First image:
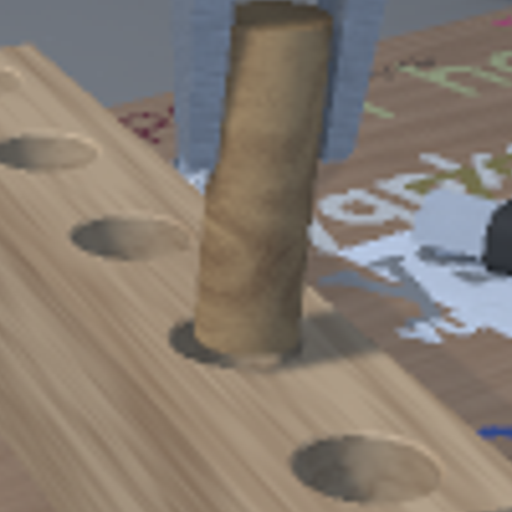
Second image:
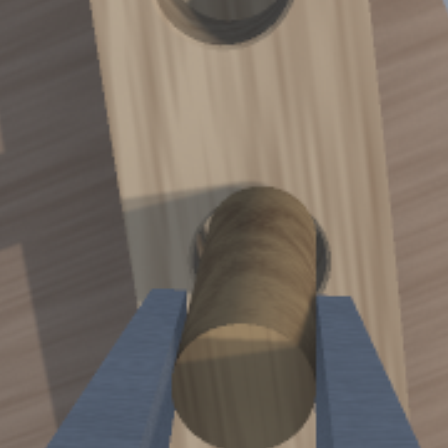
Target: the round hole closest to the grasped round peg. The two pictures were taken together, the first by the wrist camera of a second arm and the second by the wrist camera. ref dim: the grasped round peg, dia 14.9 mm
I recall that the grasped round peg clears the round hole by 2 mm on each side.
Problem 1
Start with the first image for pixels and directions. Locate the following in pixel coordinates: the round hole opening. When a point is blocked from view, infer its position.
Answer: (236, 338)

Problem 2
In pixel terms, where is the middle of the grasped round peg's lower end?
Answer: (245, 334)

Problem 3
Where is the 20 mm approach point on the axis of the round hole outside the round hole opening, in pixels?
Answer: (246, 210)

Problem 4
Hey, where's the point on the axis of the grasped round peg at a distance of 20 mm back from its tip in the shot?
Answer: (258, 202)

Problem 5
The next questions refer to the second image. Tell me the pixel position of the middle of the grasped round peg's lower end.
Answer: (261, 237)

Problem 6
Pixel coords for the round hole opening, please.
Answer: (259, 262)

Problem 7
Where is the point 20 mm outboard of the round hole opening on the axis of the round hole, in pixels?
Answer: (256, 316)

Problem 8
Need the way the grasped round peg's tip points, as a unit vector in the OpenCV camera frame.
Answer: [0.07, -0.25, 0.97]

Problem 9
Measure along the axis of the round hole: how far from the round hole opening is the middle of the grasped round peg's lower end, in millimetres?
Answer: 2.9 mm

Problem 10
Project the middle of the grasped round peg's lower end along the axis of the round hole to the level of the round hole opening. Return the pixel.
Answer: (262, 231)

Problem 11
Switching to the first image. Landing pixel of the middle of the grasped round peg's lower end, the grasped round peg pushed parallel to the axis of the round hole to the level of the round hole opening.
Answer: (244, 352)

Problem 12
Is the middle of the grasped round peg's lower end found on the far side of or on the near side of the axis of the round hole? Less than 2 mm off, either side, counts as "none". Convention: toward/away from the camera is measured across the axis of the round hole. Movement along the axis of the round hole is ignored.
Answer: near side

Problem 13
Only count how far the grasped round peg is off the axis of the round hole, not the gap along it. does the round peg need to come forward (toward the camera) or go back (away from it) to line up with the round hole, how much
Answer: back, 4.5 mm

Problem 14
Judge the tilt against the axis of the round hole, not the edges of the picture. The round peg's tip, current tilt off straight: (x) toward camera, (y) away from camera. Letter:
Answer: x

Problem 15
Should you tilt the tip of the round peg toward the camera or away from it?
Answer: away

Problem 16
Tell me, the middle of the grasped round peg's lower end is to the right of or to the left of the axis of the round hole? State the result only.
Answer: right

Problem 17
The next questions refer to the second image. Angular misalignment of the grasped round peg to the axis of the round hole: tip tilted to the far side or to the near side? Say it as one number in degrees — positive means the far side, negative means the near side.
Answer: -1
